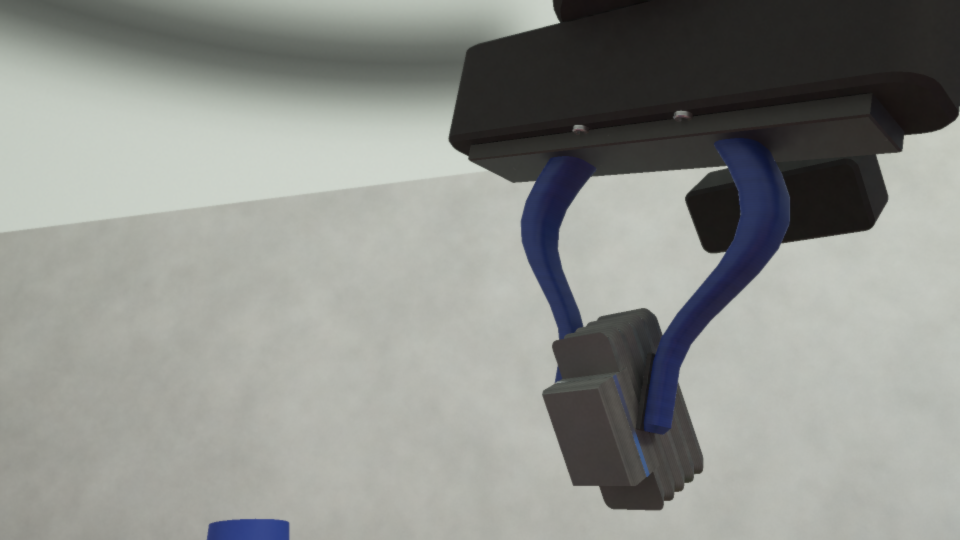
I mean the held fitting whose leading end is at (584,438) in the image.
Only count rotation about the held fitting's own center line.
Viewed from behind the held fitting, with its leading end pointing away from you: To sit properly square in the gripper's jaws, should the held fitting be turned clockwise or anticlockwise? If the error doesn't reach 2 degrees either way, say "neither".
Anticlockwise

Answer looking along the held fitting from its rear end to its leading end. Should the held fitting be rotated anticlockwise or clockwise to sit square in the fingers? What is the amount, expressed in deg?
12 degrees anticlockwise

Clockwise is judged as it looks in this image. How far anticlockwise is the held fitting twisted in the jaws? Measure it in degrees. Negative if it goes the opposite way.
+12
